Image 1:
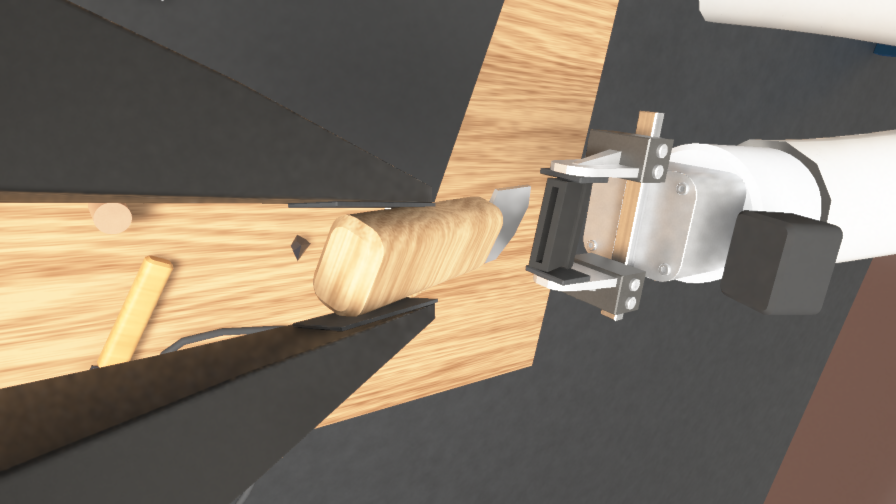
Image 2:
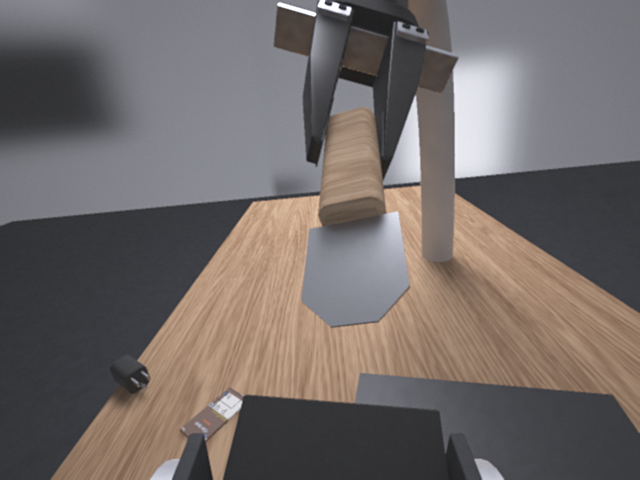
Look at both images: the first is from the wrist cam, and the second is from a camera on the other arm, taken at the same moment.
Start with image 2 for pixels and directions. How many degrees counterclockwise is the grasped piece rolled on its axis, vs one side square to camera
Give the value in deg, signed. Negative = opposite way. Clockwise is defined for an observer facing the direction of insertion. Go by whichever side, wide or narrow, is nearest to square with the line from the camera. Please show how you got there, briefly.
Across its tip, its midline runs from x=330, y=327 to x=378, y=321
Square to the camera, that would run from x=329, y=324 to x=378, y=324
So it's rolled about 14° clockwise
Final answer: -14
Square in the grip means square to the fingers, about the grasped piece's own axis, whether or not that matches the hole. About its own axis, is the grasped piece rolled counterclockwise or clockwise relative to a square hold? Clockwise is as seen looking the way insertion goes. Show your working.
Across its tip, its midline runs from x=330, y=327 to x=378, y=321
Square in the fingers, that would run from x=330, y=320 to x=377, y=328
So it's rolled about 30° clockwise
Final answer: clockwise
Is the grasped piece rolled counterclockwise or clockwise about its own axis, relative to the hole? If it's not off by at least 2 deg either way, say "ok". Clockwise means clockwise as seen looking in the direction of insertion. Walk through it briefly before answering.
Across its tip, its midline runs from x=330, y=327 to x=378, y=321
Matched to the hole, that would run from x=329, y=323 to x=378, y=324
So it's rolled about 15° clockwise
Final answer: clockwise
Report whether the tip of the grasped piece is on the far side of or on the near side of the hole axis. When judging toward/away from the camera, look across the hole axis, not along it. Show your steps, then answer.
Image 2: tip at x=354, y=324, hole at x=339, y=408
Image 1: tip at x=520, y=220, hole at x=547, y=225
Let g be the gap along the axis, d the offset away from image 2's camera, and s the offset to the right in image 2
s ≈ 2.2 mm
In image 2 it looks 16.9 mm out along the axis: 0.96 g - 0.29 d = 16.9
In image 1 it looks 8.1 mm out along the axis: 0.32 g + 0.87 d - 0.38 s = 8.1
Solving: g = 18.6 mm, d = 3.4 mm
Final answer: far side
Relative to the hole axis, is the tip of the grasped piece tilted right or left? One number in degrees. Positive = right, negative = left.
+3
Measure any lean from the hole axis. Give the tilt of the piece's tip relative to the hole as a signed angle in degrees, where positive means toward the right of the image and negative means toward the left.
+3°
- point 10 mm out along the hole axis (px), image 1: x=537, y=227
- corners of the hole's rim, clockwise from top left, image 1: x=552, y=186, x=558, y=187, x=541, y=263, x=535, y=261
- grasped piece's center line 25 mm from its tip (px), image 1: x=489, y=228
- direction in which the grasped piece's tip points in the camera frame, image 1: [0.47, -0.15, 0.87]
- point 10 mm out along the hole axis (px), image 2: x=342, y=354
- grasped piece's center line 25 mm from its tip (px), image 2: x=352, y=242
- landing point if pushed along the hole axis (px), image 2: x=351, y=415
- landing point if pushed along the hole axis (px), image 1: x=539, y=217
